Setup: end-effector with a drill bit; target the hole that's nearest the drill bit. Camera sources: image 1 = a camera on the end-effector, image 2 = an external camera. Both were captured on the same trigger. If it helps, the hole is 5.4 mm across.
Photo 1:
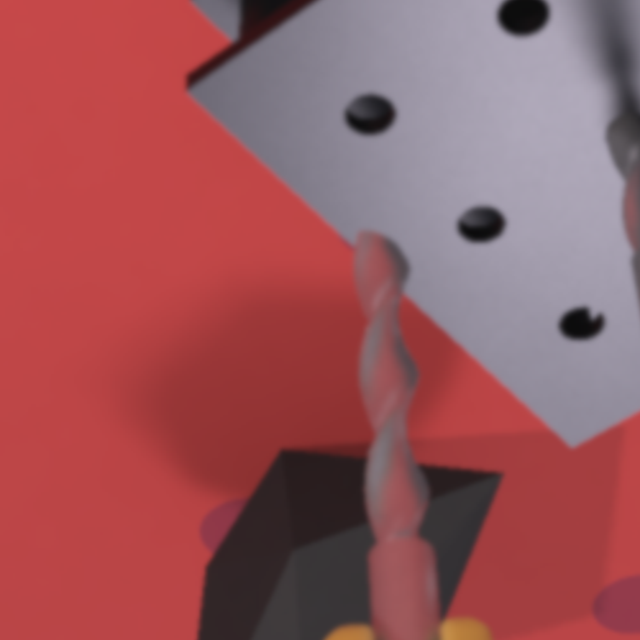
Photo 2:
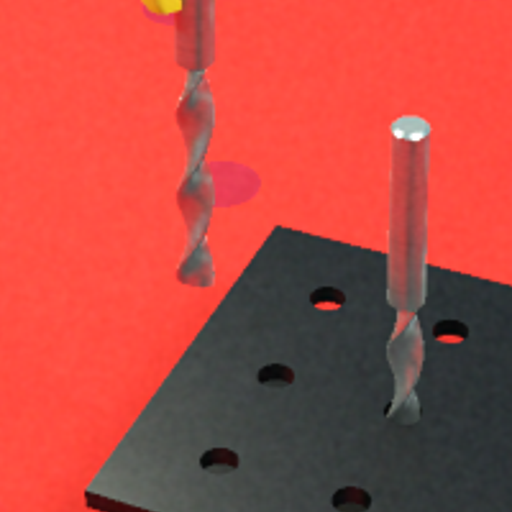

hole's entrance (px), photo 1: x=370, y=115
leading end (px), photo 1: x=380, y=245
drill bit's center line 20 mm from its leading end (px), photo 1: x=391, y=409
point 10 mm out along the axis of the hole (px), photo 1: x=374, y=177
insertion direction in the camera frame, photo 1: [-0.06, -0.70, 0.71]
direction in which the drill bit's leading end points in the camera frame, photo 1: [-0.07, -0.73, 0.68]
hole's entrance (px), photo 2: x=219, y=460
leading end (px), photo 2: x=194, y=281
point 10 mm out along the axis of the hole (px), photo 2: x=218, y=403
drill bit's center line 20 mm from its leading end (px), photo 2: x=194, y=159
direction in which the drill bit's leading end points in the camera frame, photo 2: [0.00, 0.85, 0.53]
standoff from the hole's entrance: 26.7 mm
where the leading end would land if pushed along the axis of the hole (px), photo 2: x=199, y=436
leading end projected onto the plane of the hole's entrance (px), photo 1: x=368, y=69
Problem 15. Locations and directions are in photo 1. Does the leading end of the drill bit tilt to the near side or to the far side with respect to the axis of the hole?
near side
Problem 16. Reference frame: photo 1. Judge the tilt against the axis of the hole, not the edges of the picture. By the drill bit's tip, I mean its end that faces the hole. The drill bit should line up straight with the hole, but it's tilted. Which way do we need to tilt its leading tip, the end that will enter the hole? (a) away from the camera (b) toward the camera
a
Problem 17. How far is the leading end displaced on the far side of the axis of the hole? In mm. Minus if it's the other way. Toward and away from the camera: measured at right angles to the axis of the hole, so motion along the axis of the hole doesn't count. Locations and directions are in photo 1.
-5.7
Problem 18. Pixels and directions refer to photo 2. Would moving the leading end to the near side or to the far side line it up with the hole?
near side
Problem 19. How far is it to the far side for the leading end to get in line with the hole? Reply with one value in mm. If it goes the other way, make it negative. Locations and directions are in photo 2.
-5.0
